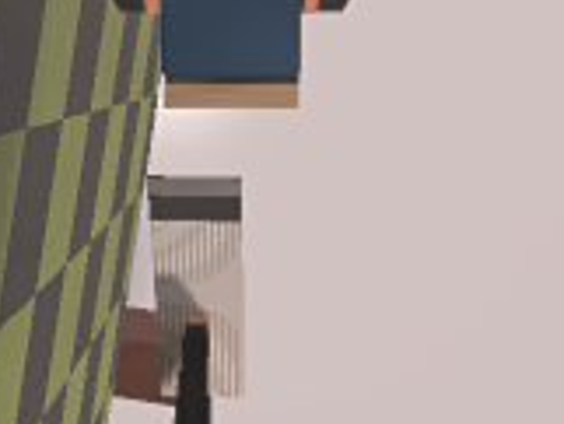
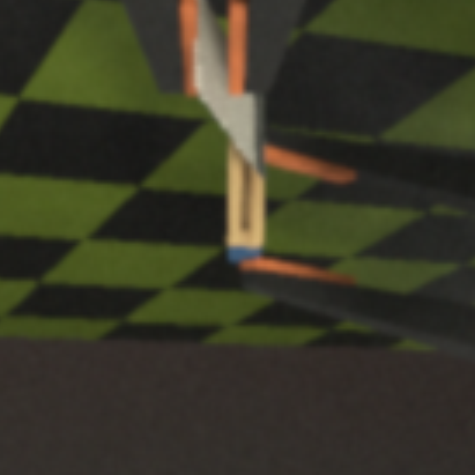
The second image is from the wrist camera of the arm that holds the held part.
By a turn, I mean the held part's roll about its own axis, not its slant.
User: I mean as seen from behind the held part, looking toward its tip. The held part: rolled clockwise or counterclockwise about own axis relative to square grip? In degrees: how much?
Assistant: 1 degree counterclockwise
